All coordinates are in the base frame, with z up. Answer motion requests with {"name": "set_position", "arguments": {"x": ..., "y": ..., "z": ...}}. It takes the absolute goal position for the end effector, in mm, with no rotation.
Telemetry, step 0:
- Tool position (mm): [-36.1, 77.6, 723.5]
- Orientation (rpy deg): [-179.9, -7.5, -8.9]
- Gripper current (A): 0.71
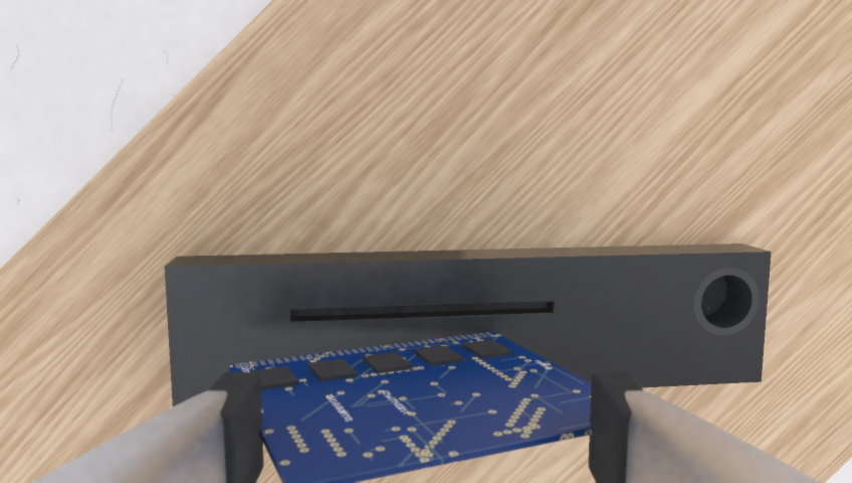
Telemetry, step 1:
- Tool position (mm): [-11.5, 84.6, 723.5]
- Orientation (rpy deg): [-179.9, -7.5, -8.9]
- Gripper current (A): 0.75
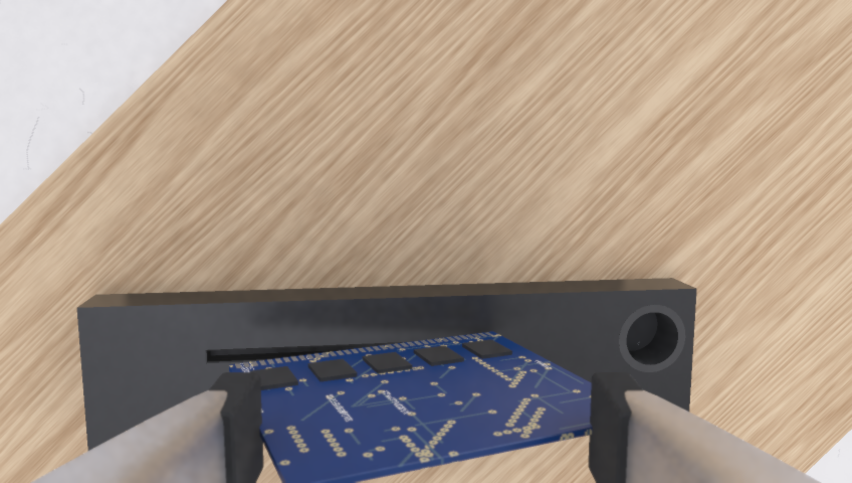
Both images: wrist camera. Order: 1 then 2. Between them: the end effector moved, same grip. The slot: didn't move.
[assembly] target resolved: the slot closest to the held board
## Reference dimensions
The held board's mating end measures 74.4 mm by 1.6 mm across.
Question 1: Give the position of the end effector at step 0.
[-36.1, 77.6, 723.5]

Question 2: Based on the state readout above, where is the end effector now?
[-11.5, 84.6, 723.5]

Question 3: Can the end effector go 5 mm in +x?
{"name": "set_position", "arguments": {"x": -6.5, "y": 84.6, "z": 723.5}}
